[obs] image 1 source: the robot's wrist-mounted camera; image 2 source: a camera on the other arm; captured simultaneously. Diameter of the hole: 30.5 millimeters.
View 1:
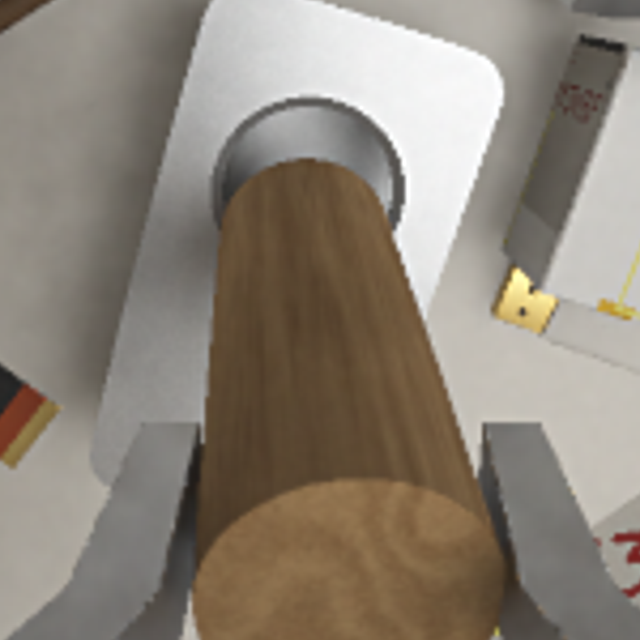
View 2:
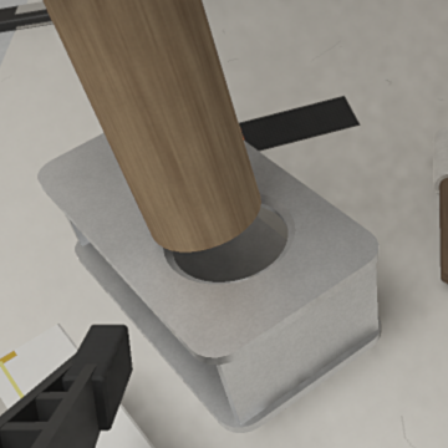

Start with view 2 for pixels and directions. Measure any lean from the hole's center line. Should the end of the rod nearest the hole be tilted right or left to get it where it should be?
left
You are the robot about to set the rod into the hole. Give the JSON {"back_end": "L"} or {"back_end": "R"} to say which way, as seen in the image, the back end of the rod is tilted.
{"back_end": "L"}
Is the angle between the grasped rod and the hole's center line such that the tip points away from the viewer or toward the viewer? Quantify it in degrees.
5 deg toward
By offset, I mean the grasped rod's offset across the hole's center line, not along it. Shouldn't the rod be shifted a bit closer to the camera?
Yes
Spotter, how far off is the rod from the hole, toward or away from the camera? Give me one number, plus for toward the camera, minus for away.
-6.3 mm
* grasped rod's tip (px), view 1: (305, 240)
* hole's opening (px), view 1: (308, 193)
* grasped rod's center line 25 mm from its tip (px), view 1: (312, 300)
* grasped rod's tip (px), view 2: (205, 213)
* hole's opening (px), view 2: (228, 235)
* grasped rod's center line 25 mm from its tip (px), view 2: (172, 126)
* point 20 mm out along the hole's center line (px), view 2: (211, 171)
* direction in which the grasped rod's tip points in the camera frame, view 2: [0.22, 0.64, 0.74]
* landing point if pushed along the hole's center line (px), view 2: (208, 224)
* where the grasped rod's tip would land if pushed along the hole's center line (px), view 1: (304, 234)
